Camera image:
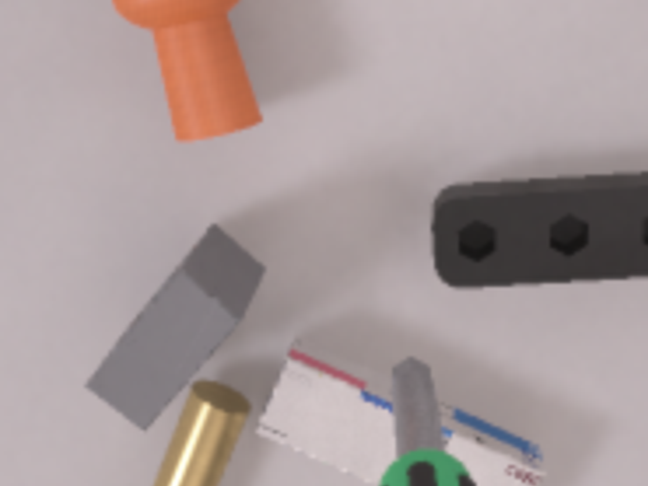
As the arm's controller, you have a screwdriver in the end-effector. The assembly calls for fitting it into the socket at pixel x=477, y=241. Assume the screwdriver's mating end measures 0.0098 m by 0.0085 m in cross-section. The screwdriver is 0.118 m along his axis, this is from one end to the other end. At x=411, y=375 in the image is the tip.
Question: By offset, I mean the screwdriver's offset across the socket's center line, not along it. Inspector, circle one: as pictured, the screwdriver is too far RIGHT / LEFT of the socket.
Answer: Left
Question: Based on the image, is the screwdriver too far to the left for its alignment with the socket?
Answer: Yes
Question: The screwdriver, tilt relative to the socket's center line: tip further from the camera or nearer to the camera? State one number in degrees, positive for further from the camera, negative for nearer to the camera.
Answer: 0.3
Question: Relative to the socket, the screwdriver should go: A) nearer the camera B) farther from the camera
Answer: A
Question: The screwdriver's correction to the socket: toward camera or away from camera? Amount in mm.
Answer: Toward camera, 22.9 mm.
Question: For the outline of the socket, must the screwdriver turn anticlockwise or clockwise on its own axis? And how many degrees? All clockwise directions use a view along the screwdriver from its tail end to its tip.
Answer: Anticlockwise, 2.2°
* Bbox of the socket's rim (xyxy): [458, 220, 496, 261]
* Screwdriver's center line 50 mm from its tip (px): x=423, y=468
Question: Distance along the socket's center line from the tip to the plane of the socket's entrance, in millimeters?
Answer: Unclear when looking along the axis: roughly 17 to 46 mm. A look from the side would help.
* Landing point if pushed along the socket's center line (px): x=414, y=334
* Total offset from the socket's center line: 27.6 mm
